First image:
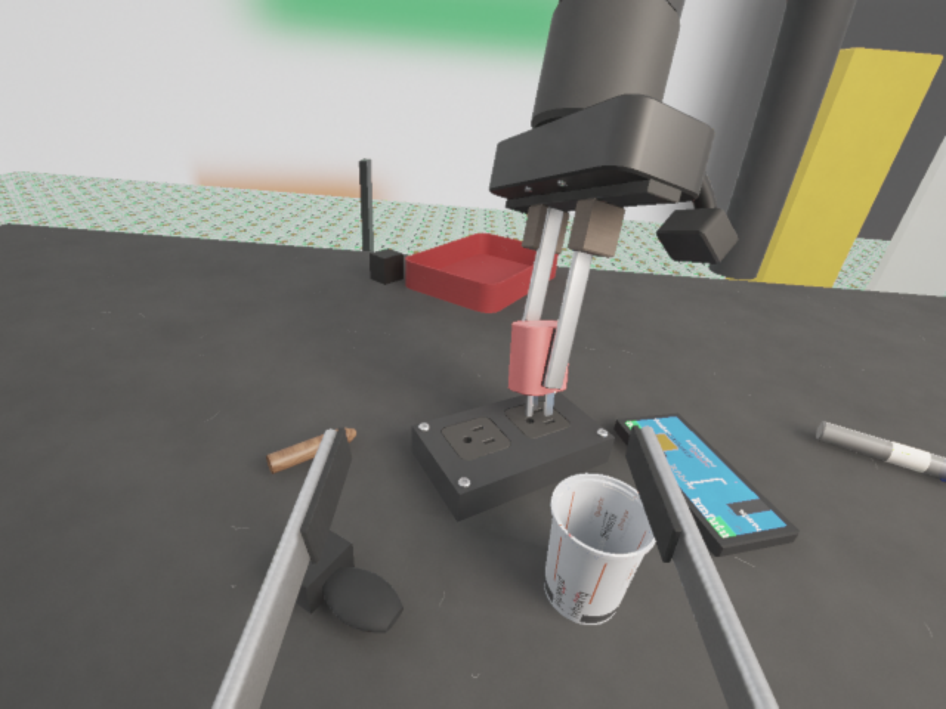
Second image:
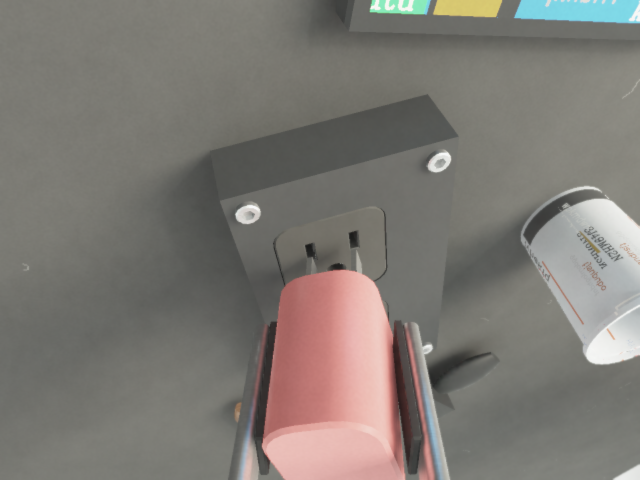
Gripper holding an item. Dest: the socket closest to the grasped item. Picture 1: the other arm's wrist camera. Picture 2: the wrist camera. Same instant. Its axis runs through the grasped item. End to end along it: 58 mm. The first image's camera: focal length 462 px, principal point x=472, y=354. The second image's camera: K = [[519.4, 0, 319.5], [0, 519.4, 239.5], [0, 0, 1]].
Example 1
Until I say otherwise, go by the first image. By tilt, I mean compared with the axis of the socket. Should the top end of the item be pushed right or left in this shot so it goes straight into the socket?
Right.

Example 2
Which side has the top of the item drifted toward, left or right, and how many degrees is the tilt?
Left, 5.1°

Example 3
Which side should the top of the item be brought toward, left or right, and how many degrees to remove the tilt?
Right, 5.1°

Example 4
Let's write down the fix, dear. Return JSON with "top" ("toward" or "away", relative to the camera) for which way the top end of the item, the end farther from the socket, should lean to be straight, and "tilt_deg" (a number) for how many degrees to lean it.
{"top": "toward", "tilt_deg": 17.0}

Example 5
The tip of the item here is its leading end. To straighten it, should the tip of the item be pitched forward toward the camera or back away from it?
The tip should be pitched back away from the camera.

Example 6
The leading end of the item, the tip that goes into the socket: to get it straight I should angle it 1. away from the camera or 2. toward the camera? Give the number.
1

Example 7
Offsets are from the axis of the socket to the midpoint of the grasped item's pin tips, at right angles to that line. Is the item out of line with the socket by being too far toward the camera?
Yes

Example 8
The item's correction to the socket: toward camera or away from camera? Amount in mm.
Away from camera, 1.7 mm.

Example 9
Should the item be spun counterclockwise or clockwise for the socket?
Clockwise

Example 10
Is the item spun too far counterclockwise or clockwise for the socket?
Counterclockwise

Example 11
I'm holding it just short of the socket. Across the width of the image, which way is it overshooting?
To the left.
